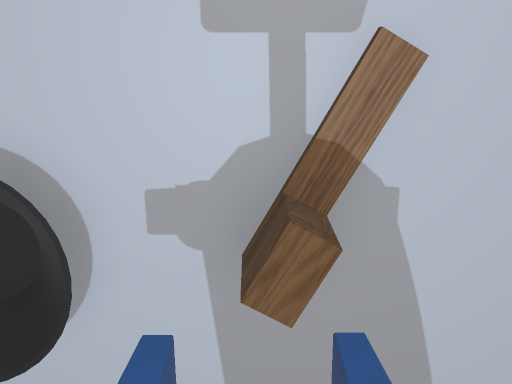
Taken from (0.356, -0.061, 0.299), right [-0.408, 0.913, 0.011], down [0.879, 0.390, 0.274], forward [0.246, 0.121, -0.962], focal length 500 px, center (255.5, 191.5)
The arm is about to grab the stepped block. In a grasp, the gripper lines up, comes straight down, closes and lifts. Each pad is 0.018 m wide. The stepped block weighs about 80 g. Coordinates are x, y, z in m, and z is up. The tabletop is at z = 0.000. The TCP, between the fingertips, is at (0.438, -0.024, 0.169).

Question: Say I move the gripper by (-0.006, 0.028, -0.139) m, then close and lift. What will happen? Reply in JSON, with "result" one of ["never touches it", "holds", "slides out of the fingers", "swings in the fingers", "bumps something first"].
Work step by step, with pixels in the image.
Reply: Open fingertips: (259, 223) and (342, 223)
Their height above the table: 0.030 m
Way in: clear.
The fingers overlap it by 0.034 m from their tips.
Width at the pads: 0.039 m
Once gripped, the pads press on it about 15° from head-on.
Weight: about 80 g
Center of mass: (302, 221), 0.002 m horizontally from the middle of where it's gripped
The pads can hold that.
Answer: {"result": "holds"}

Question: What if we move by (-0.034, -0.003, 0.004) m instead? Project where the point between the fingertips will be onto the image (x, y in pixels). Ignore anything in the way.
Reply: (295, 269)

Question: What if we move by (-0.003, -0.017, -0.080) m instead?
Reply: (221, 234)

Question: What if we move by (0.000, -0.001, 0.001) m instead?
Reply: (249, 361)
